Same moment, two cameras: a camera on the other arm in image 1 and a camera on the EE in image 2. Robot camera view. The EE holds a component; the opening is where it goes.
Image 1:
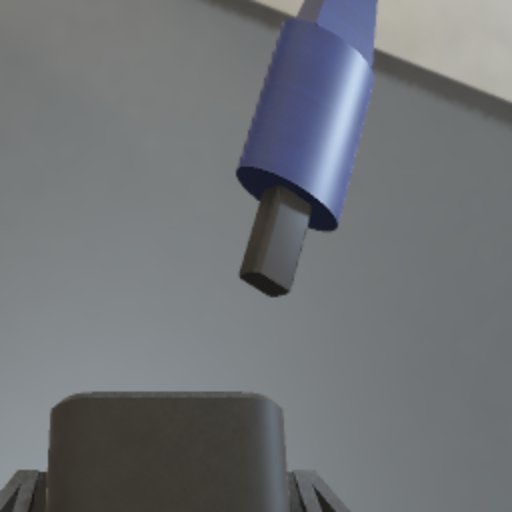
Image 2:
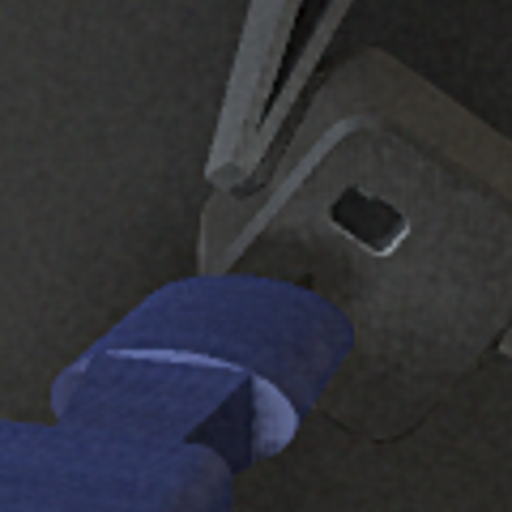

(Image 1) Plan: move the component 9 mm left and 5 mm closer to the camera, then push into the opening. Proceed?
No. Tilt the component's tail end 17° left, pivoting on its tip. Roll it 36° clockwise, as seen from its tail end. Then make that move, and guide it straight in.
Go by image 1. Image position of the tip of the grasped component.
[264, 284]
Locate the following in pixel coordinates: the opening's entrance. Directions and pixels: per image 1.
[207, 418]
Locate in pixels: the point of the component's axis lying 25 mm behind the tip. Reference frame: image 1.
[301, 149]
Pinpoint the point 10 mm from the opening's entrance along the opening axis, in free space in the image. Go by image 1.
[205, 350]
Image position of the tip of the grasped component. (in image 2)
[276, 291]
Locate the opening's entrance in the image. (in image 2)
[368, 219]
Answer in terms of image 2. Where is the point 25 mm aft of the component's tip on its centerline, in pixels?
[223, 350]
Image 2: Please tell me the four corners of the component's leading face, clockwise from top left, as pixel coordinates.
[239, 263], [316, 270], [313, 319], [237, 311]
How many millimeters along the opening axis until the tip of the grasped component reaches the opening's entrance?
23 mm
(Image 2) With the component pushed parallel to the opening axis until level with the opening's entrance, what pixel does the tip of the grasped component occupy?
[274, 202]
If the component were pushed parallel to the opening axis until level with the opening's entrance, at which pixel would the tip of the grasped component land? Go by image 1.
[272, 429]
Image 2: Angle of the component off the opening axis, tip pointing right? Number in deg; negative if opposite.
10
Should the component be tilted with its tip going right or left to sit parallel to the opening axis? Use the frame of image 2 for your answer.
Left
